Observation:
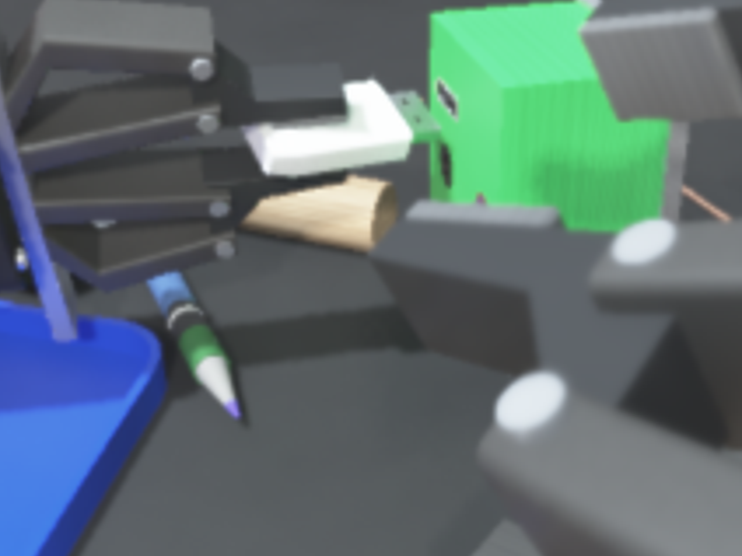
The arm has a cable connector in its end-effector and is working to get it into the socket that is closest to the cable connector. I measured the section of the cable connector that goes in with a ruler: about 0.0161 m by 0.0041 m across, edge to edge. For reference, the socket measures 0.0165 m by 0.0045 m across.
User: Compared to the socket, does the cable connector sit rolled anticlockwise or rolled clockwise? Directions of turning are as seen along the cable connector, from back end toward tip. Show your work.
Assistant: Across its tip, its midline runs from [423, 121] to [427, 108]
Matched to the socket, that would run from [425, 122] to [426, 107]
So it's rolled about 18° clockwise
=> clockwise

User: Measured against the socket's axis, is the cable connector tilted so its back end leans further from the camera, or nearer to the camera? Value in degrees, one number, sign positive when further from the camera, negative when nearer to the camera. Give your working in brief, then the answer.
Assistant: If it were straight, the cable connector would be seen about 75° from end-on
It's seen about 60° from end-on
Its back end leans 75 - 60 = 15° nearer to the camera, so its tip points further from the camera
=> -15
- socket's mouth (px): [447, 98]
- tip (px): [425, 115]
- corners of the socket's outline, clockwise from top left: [437, 79], [457, 102], [457, 119], [437, 95]
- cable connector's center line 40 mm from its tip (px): [279, 134]
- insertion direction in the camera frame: [0.92, -0.12, 0.36]
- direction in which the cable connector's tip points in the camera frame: [0.79, -0.13, 0.60]
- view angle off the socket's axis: 74°
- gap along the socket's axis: 5.6 mm
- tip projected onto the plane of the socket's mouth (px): [447, 112]
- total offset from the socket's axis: 3.8 mm
